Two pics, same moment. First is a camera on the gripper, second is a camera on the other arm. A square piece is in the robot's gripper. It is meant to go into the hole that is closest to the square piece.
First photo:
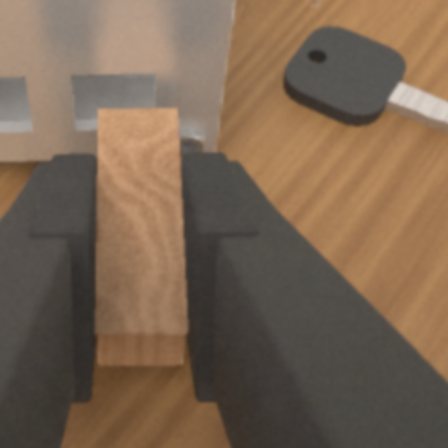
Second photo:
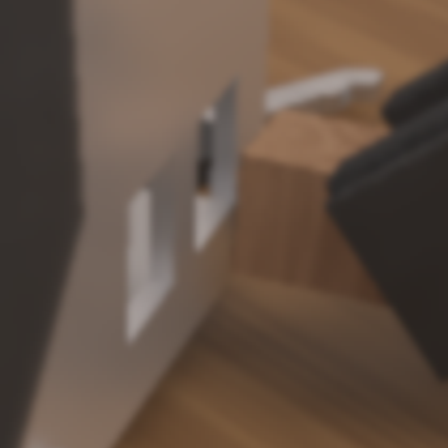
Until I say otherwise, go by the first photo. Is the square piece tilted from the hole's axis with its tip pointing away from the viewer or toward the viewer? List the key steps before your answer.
Tip at (137, 130)
30 mm back along its center line: (140, 287)
If it were straight, that would be at (144, 280)
The difference has a component of 7.0 px away from the viewer
At about 3.19 px/mm, that's 7.0 / 3.19 = 2.2 mm
Its back end leans asin(2.2 / 30) = 4° that way, so its tip points toward the viewer
Answer: toward

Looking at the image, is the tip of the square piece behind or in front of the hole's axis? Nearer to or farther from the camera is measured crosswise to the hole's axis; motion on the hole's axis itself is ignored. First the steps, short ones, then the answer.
The first photo: tip at (137, 130), hole at (113, 102)
The second photo: tip at (253, 188), hole at (217, 162)
Let g be the gap along the axis, d the offset away from the first photo's camera, and s the offset to the right in the first photo
s ≈ 3.9 mm
In the first photo it looks 4.8 mm out along the axis: 0.75 g + 0.67 d - 0.01 s = 4.8
In the second photo it looks 2.2 mm across the axis (down is positive): 0.91 d - 0.41 s = 2.2
Solving: g = 2.7 mm, d = 4.2 mm
Answer: behind

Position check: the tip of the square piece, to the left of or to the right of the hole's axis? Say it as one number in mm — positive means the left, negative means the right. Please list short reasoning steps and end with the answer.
Tip at (137, 130), hole at (113, 102)
Gap along the axis ≈ 2.8 mm
Pushed straight in, it lands at (137, 117)
Its miss has a component of 22.7 px to the right
Scale that way ≈ 5.76 px/mm
Offset = 22.7 / 5.76 = 3.9 mm
Answer: -3.9

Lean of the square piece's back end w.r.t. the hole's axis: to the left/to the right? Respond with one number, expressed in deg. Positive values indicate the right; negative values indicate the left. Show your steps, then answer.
Tip at (137, 130)
30 mm back along its center line: (140, 287)
If it were straight, that would be at (144, 280)
The difference has a component of 4.4 px to the left
At about 6.47 px/mm, that's 4.4 / 6.47 = 0.7 mm
Its back end leans asin(0.7 / 30) = 1° that way, so its tip points to the right
Answer: -1

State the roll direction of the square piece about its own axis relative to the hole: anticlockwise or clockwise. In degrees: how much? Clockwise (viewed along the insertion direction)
0°
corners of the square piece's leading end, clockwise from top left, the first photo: (98, 107), (177, 106), (174, 151), (100, 152)
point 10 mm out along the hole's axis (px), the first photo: (115, 148)
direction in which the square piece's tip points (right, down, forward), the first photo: [0.00, -0.86, 0.50]
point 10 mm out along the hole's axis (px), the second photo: (312, 175)
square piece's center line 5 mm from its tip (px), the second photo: (299, 198)
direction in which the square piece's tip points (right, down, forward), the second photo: [-0.96, -0.19, 0.21]
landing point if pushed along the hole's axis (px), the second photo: (227, 185)

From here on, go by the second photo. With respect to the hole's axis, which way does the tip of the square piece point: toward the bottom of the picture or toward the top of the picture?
up
